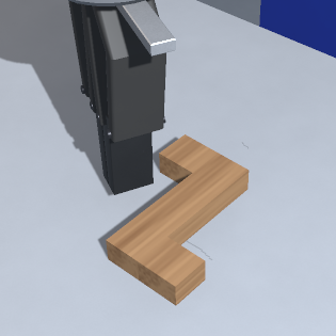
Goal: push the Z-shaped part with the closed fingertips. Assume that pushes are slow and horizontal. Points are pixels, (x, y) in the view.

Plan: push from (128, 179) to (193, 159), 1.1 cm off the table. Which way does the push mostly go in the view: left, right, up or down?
right

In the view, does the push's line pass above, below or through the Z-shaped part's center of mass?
Above it

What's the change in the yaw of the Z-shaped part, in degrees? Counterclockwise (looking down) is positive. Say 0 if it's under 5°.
-23
